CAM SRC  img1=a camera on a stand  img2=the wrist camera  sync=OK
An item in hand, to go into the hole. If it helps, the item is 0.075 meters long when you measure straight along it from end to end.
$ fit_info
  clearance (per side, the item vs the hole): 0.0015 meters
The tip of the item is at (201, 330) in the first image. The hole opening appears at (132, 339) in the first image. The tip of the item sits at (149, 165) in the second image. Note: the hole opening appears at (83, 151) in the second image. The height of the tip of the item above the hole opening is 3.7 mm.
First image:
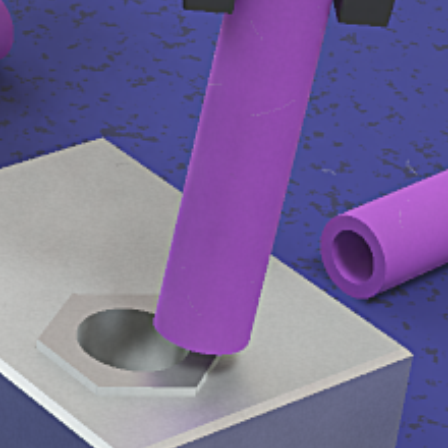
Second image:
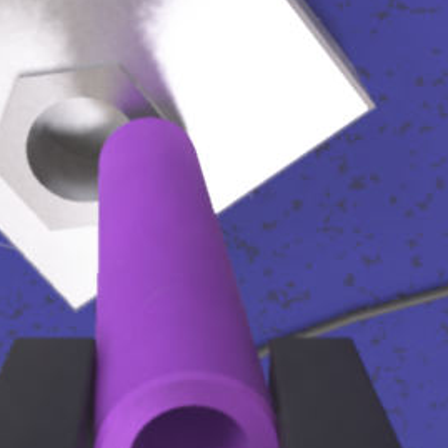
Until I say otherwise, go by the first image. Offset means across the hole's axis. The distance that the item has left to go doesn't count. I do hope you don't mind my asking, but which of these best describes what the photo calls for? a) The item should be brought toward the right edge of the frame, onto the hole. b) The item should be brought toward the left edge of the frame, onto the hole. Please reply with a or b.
b

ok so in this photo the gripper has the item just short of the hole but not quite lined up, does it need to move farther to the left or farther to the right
farther to the left

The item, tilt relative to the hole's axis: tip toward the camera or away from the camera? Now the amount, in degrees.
toward, 6 degrees

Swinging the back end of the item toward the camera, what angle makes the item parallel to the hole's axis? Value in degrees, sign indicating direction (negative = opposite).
6

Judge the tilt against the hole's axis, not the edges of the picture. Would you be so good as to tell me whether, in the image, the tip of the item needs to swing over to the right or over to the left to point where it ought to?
It needs to swing 4° over to the right.

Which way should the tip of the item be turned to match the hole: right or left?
Right
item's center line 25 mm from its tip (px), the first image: (231, 202)
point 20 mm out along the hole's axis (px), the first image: (146, 242)
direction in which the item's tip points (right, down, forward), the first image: [-0.19, 0.90, 0.39]
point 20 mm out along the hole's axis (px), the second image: (69, 206)
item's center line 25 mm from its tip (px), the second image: (157, 226)
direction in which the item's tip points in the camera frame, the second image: [-0.09, -0.23, 0.97]
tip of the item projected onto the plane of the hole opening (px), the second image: (150, 156)
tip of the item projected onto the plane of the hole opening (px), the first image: (198, 347)
